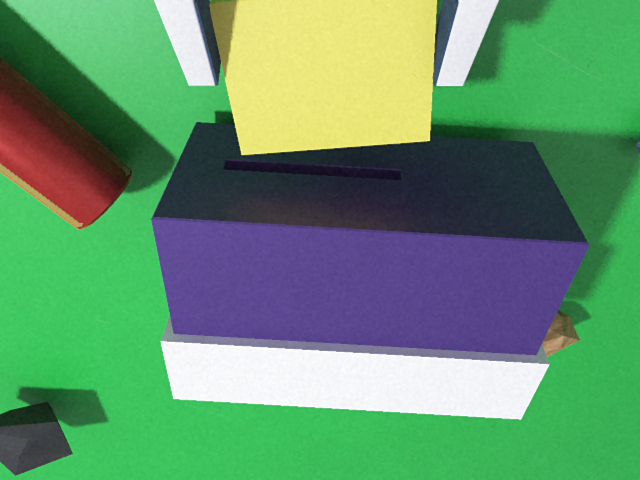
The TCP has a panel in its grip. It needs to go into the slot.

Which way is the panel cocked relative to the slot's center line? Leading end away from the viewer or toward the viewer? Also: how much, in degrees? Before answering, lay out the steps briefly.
Leading end at [334, 144]
30 mm back along its center line: [324, 24]
If it were straight, that would be at [343, 22]
The difference has a component of 1.5 px toward the viewer
At about 1.5 px/mm, that's 1.5 / 1.5 = 1.0 mm
Its back end leans asin(1.0 / 30) = 2° that way, so its leading end points away from the viewer
=> 2 deg away

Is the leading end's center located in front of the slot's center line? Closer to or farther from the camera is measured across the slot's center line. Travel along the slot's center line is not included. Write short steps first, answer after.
Leading end at [334, 144], slot at [312, 169]
Gap along the axis ≈ 11.1 mm
Pushed straight in, it lands at [331, 181]
Its miss has a component of 11.2 px toward the viewer
Scale that way ≈ 2.01 px/mm
Offset = 11.2 / 2.01 = 5.6 mm
=> yes

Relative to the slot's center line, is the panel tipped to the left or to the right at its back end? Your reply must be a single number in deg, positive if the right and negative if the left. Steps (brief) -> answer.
Leading end at [334, 144]
30 mm back along its center line: [324, 24]
If it were straight, that would be at [343, 22]
The difference has a component of 18.9 px to the left
At about 4.62 px/mm, that's 18.9 / 4.62 = 4.1 mm
Its back end leans asin(4.1 / 30) = 8° that way, so its leading end points to the right
=> -8

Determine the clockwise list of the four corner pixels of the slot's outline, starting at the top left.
[226, 159], [400, 169], [401, 179], [222, 168]

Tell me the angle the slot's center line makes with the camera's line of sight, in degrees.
58

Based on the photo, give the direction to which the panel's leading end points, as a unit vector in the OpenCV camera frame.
[0.09, 0.75, 0.66]

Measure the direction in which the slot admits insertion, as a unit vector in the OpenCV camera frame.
[-0.05, 0.77, 0.64]
